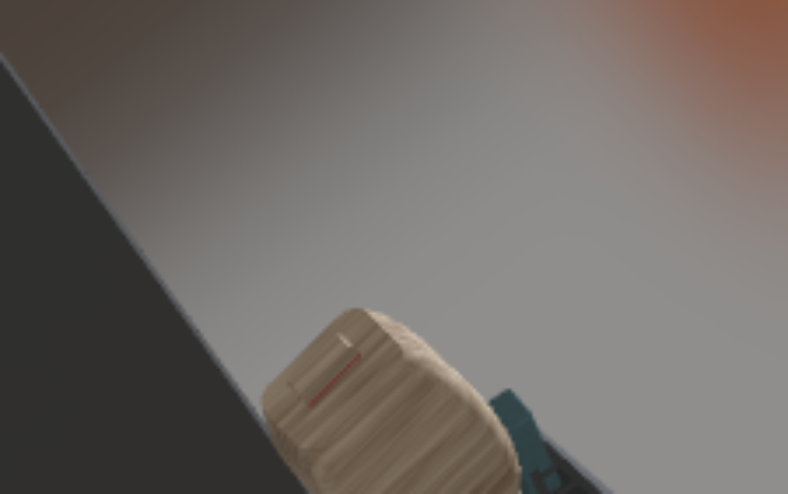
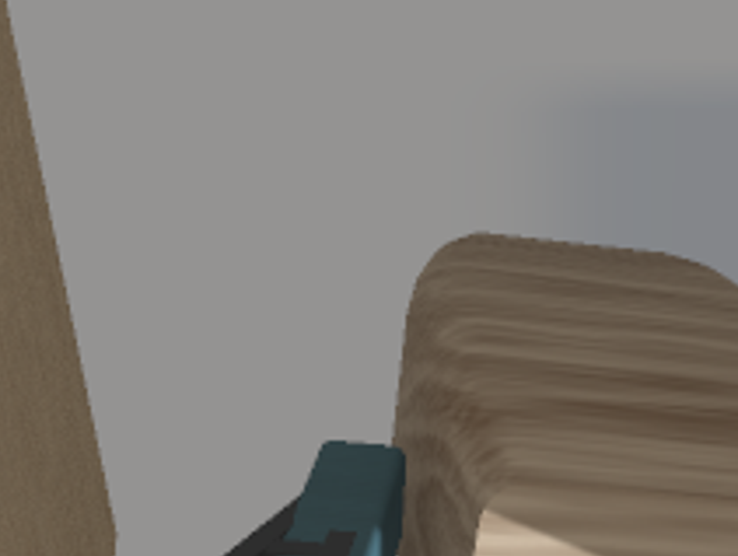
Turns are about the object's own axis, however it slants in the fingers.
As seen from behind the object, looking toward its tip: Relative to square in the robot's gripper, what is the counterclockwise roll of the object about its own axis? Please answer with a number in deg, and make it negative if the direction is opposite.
-4
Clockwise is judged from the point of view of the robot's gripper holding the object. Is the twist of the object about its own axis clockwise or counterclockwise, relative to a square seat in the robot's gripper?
Clockwise
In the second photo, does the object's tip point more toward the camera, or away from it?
Away
